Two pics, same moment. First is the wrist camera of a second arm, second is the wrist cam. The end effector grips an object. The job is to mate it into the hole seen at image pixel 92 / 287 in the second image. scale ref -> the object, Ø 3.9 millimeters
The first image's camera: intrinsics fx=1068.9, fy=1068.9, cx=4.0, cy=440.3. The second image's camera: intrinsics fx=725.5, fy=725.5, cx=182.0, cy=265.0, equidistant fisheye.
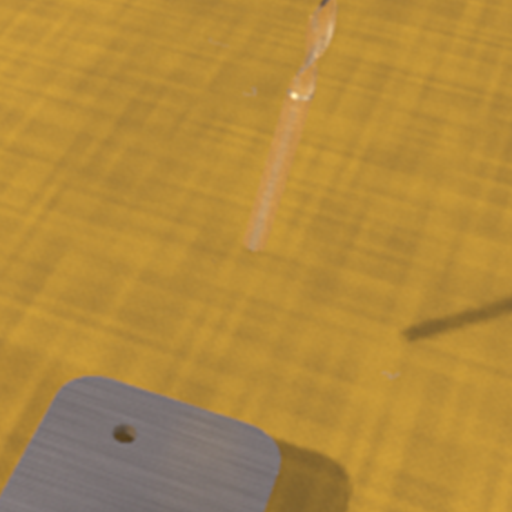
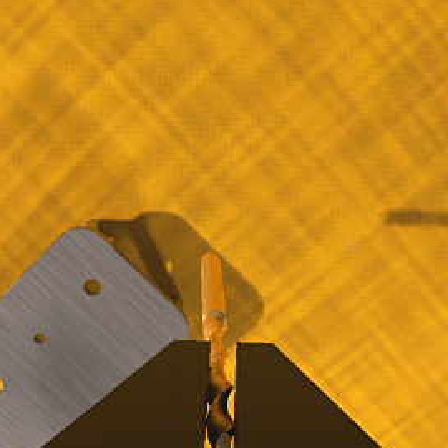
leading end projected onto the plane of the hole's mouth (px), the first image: (232, 333)
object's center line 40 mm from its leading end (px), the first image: (321, 23)
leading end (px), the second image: (210, 261)
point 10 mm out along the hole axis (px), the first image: (130, 395)
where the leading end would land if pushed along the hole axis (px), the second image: (213, 231)

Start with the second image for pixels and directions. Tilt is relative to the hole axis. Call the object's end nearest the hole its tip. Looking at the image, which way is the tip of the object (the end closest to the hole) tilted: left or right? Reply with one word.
left

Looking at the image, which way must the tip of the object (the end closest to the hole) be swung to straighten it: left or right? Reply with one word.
right
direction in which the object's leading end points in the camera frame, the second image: [0.01, -0.34, 0.94]

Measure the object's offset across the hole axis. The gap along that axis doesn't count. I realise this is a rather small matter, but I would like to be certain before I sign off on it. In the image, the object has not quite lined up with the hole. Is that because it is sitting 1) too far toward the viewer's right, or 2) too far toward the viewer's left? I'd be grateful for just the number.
1

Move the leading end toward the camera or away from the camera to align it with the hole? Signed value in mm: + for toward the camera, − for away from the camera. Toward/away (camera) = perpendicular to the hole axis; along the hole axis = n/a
-23

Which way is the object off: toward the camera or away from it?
Toward the camera, 23 mm.
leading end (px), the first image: (253, 245)
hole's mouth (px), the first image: (124, 433)
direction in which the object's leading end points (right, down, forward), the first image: [-0.06, 0.63, 0.77]
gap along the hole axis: 21 mm
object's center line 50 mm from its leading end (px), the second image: (219, 383)

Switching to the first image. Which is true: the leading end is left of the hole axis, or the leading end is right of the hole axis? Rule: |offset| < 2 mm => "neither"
right

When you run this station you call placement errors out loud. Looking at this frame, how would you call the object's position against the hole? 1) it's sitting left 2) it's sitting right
2
